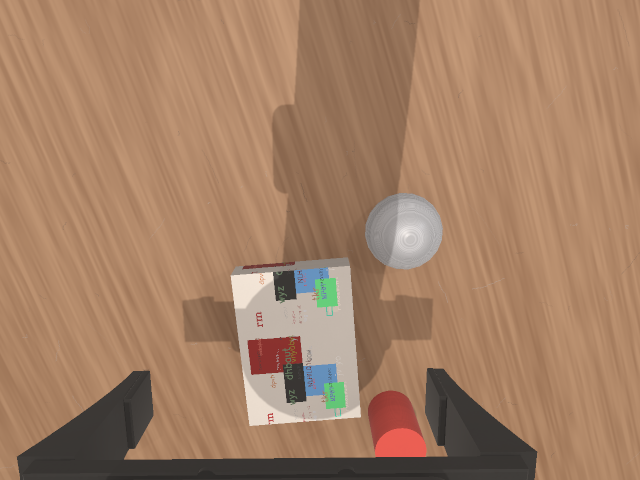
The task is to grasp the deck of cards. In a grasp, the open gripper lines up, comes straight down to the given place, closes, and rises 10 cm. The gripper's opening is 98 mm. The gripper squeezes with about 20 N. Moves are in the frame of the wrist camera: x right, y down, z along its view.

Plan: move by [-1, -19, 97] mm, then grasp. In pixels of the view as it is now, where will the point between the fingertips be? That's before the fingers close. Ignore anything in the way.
[297, 303]

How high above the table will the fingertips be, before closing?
11 mm

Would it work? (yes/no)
yes

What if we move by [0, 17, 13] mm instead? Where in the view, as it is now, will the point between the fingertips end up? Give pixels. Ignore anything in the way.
[291, 426]
